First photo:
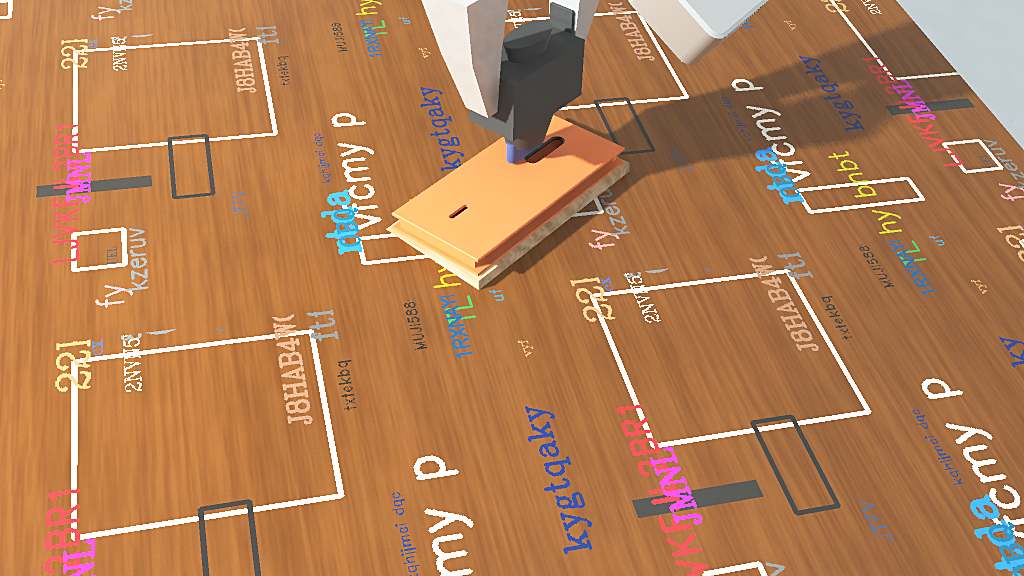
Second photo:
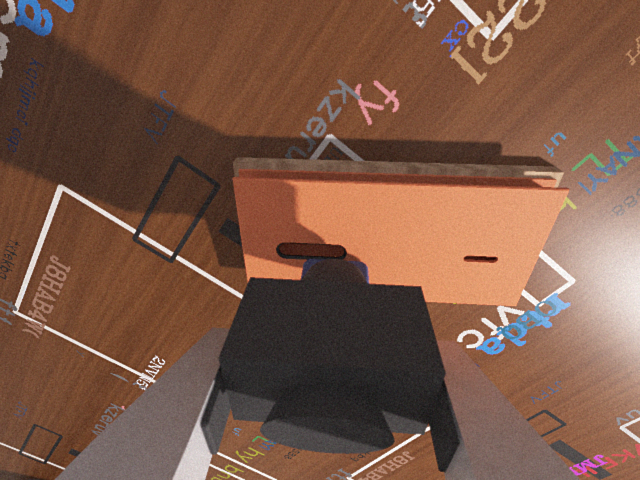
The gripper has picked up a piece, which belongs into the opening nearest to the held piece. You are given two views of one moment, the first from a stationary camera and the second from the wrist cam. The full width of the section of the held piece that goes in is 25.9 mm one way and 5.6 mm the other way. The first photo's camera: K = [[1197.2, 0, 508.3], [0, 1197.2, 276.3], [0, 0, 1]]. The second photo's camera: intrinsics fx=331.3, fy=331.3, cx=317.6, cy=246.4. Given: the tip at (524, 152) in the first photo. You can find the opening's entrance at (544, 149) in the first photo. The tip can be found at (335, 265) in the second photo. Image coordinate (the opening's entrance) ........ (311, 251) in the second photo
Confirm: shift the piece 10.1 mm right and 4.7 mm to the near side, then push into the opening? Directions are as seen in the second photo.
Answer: No. That move goes the wrong way. Shift the piece 10.1 mm left and 4.7 mm to the near side. Then slide it straight in.
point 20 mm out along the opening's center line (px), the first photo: (546, 116)
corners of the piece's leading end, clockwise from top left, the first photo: (505, 160), (535, 139), (543, 143), (513, 164)
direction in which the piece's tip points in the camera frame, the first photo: [-0.02, 0.75, 0.66]
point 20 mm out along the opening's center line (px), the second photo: (306, 284)
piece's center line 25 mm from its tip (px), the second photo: (333, 309)
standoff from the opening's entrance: 1.4 mm
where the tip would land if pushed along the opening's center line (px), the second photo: (335, 263)
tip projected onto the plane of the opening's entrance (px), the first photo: (524, 154)
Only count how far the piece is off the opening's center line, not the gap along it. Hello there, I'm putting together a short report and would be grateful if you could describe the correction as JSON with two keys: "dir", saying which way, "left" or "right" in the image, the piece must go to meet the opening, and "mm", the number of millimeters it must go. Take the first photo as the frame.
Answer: {"dir": "right", "mm": 10.2}
